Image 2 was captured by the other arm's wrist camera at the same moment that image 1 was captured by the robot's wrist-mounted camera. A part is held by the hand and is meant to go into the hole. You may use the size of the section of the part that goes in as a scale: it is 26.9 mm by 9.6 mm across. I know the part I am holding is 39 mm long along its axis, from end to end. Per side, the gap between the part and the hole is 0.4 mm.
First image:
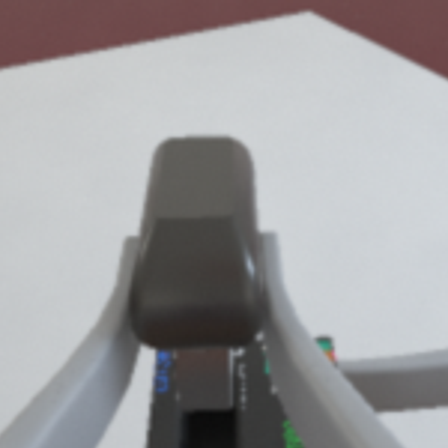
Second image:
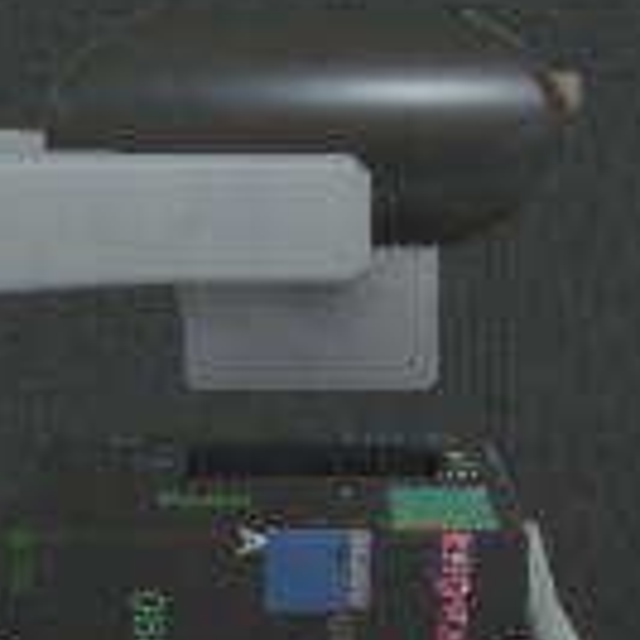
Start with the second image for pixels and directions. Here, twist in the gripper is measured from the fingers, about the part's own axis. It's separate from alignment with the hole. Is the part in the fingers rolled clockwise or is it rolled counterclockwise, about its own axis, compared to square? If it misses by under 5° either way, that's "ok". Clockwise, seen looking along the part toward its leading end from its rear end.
ok

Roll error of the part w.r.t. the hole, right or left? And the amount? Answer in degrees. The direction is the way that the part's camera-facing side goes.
0.0°

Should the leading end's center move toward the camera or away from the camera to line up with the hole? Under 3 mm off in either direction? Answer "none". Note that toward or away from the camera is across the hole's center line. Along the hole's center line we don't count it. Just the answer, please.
none

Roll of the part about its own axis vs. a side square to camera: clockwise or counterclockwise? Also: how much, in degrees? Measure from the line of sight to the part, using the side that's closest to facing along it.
Clockwise, 0.7°
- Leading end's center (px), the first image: (207, 364)
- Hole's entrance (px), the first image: (209, 403)
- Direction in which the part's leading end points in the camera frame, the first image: [0.02, 0.89, 0.46]
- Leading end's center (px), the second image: (309, 381)
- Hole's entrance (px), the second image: (310, 460)
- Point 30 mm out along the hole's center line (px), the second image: (309, 186)
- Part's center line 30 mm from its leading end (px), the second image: (309, 98)
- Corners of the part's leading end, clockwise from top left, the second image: (196, 372), (424, 372), (429, 390), (189, 390)
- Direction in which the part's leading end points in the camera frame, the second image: [0.00, 0.96, 0.28]
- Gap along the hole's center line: 8.9 mm
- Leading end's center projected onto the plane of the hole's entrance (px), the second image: (310, 460)
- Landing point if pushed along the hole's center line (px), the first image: (209, 403)
